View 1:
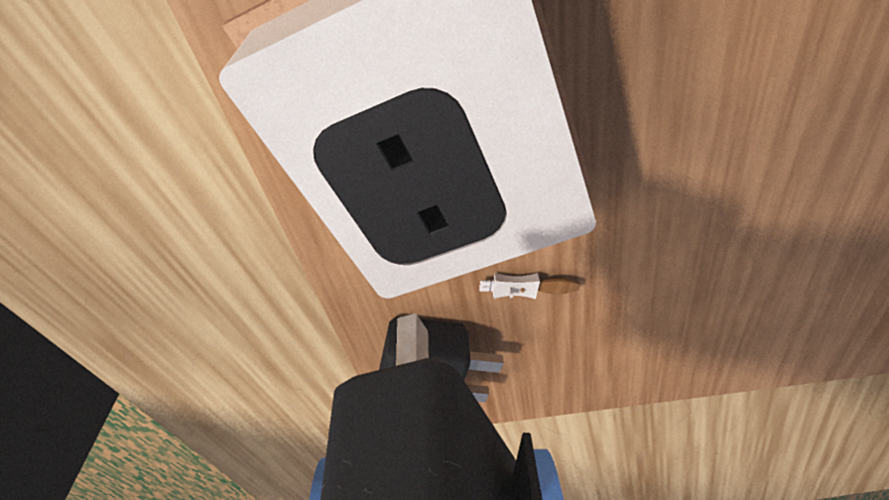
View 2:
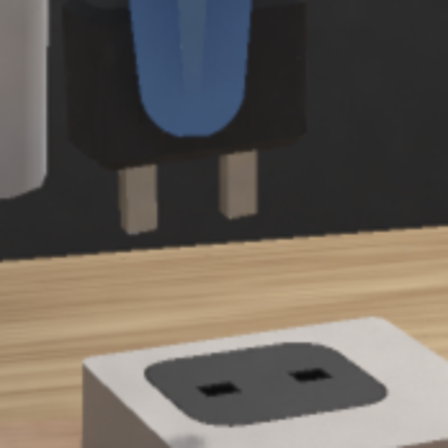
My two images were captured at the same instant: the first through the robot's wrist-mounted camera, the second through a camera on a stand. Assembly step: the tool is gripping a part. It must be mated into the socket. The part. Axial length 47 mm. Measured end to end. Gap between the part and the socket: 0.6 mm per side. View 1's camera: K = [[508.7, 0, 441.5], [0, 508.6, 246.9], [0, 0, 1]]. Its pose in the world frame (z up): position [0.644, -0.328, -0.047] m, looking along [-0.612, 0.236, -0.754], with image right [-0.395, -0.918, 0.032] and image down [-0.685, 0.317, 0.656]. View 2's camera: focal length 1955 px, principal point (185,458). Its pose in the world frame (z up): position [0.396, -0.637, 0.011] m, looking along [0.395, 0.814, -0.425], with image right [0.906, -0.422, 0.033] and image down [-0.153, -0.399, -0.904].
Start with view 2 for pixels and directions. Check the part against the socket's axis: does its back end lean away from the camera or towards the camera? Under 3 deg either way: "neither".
neither
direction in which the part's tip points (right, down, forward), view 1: [-0.04, -0.70, 0.72]
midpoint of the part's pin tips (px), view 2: (189,222)
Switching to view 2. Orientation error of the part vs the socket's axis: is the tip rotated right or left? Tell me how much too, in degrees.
right, 3 deg
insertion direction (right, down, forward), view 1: [-0.03, -0.66, 0.75]
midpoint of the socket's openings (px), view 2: (265,382)
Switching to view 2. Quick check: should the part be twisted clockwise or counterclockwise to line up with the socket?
counterclockwise
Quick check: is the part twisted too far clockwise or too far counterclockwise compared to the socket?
clockwise
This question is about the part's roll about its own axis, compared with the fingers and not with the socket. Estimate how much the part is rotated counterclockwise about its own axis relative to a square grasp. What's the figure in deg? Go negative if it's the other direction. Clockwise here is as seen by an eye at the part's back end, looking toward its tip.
20
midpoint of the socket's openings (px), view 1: (415,188)
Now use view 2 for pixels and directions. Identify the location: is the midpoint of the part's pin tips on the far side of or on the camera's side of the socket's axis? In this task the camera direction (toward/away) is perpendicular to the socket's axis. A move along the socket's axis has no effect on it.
camera's side
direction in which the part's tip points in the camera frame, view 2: [0.02, 0.90, 0.43]
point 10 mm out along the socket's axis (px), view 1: (414,212)
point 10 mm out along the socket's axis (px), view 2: (267,338)
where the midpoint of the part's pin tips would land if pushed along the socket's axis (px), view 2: (183,386)
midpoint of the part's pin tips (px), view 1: (432,351)
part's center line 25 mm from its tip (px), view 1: (436,467)
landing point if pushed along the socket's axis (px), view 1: (430,242)
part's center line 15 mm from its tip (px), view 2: (187,150)
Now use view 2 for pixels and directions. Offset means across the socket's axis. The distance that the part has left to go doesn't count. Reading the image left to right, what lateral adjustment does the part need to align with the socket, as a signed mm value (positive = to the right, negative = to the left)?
+17.3 mm
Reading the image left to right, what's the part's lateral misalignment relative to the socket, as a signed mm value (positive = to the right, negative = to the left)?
-17.3 mm
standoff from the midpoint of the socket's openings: 36.6 mm
